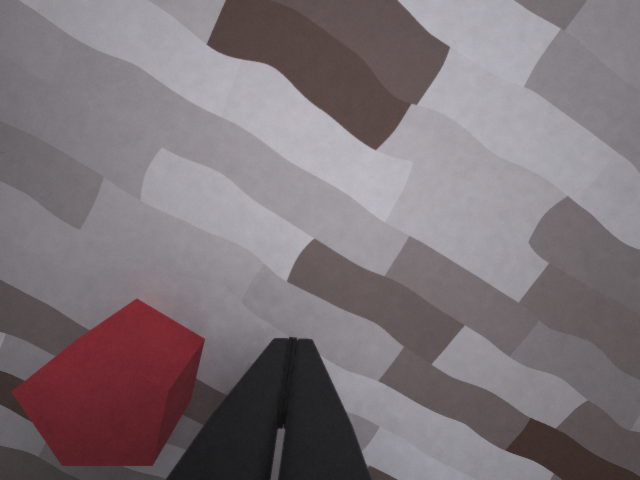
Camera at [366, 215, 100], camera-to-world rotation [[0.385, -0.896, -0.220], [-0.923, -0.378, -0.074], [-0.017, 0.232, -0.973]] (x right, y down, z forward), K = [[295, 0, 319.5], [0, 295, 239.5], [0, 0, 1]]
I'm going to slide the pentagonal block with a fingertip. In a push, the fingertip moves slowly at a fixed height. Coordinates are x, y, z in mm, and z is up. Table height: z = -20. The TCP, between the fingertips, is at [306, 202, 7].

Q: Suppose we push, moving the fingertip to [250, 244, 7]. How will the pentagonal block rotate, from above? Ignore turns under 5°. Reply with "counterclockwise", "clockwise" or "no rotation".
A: clockwise
